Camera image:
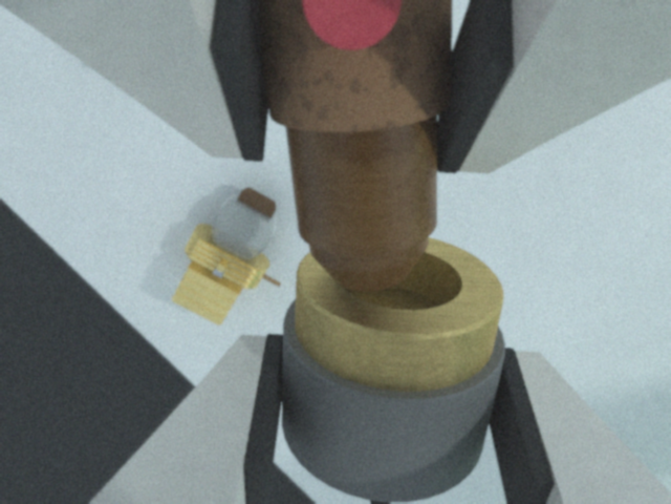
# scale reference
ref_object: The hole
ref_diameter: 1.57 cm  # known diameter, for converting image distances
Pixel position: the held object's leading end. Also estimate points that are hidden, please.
[370, 271]
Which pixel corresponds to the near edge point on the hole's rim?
[397, 309]
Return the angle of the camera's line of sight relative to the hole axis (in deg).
60.6 degrees
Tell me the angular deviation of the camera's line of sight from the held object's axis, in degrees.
60.4 degrees
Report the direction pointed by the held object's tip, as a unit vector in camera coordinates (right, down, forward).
[0.08, 0.88, 0.46]
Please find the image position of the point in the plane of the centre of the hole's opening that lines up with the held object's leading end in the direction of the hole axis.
[369, 278]
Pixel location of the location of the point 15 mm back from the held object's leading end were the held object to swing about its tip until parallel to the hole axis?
[381, 153]
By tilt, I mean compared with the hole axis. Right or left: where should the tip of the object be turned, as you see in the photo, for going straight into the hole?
left
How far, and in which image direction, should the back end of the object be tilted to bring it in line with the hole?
7.8° to the right
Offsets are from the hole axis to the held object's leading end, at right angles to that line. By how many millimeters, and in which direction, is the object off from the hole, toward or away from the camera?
1.7 mm toward the camera
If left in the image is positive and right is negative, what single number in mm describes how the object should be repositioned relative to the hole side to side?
-3.6 mm
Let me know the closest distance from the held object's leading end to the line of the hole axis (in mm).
4.0 mm
